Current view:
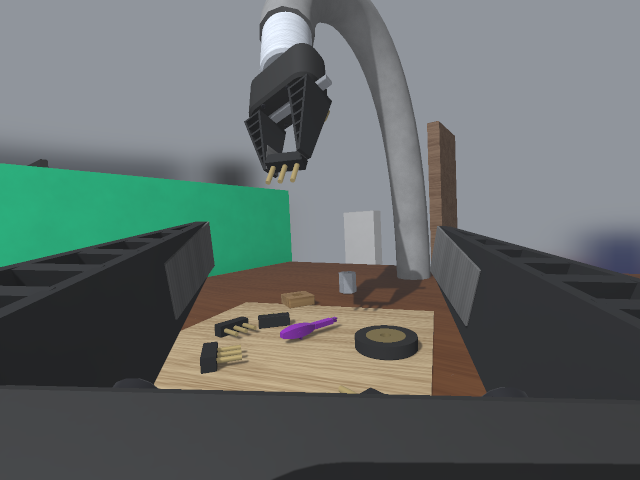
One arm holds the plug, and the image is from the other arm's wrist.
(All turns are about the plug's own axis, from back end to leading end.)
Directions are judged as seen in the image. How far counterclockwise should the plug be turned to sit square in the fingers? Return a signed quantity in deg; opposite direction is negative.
23.4
